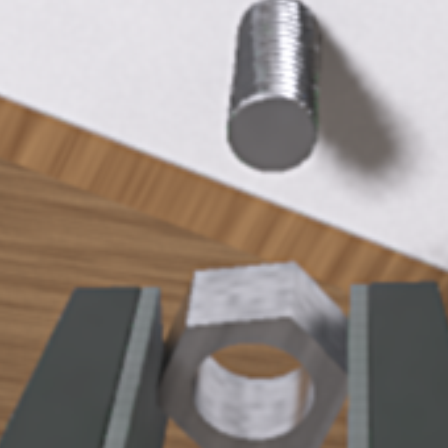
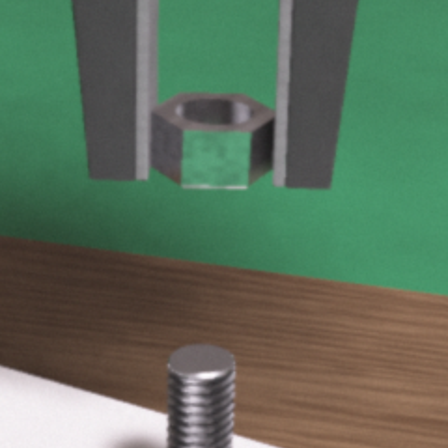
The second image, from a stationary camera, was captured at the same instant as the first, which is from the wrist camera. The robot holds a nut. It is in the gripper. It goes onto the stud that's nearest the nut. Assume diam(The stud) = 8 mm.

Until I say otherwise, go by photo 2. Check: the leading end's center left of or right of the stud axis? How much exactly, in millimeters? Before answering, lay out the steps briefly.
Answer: Leading end at (211, 167), stud at (201, 359)
Gap along the axis ≈ 21.8 mm
Pushed straight on, it lands at (207, 339)
Its miss has a component of 5.7 px right
Scale that way ≈ 8.63 px/mm
Offset = 5.7 / 8.63 = 0.7 mm
=> 0.7 mm right
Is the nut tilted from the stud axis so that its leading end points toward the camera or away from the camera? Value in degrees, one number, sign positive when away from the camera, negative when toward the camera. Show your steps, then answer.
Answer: Leading end at (211, 167)
10 mm back along its center line: (216, 85)
If it were straight, that would be at (213, 85)
The difference has a component of 1.0 px away from the camera
At about 3.16 px/mm, that's 1.0 / 3.16 = 0.3 mm
Its back end leans asin(0.3 / 10) = 2° that way, so its leading end points toward the camera
=> -2
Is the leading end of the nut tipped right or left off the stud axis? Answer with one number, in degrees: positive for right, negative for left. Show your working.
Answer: Leading end at (211, 167)
10 mm back along its center line: (216, 85)
If it were straight, that would be at (213, 85)
The difference has a component of 2.4 px right
At about 8.88 px/mm, that's 2.4 / 8.88 = 0.3 mm
Its back end leans asin(0.3 / 10) = 2° that way, so its leading end points left
=> -2
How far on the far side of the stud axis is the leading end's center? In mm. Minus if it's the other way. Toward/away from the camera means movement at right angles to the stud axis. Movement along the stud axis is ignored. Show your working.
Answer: Photo 2: leading end at (211, 167), stud at (201, 359)
Photo 1: leading end at (259, 334), stud at (271, 135)
Let g be the gap along the axis, d the offset away from photo 2's camera, and s the offset to the right in photo 2
s ≈ 0.7 mm
In photo 2 it looks 21.5 mm out along the axis: 0.88 g + 0.47 d = 21.5
In photo 1 it looks 15.0 mm out along the axis: 0.49 g + 0.86 d + 0.14 s = 15.0
Solving: g = 21.8 mm, d = 4.9 mm
=> 4.9
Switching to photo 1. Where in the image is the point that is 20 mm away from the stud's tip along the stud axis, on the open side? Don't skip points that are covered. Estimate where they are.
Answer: (262, 266)
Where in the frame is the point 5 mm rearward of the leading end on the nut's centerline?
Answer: (254, 376)
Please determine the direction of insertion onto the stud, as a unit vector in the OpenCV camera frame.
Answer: [-0.02, -0.47, 0.88]
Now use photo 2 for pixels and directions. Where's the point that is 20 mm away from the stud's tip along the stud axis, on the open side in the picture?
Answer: (205, 199)
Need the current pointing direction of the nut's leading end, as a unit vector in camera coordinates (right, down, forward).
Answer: [-0.08, 0.96, 0.27]
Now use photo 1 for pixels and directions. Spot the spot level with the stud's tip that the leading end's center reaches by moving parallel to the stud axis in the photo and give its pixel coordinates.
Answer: (269, 185)
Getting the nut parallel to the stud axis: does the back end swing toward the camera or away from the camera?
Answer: Toward
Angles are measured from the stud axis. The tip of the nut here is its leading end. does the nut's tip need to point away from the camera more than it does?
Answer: yes
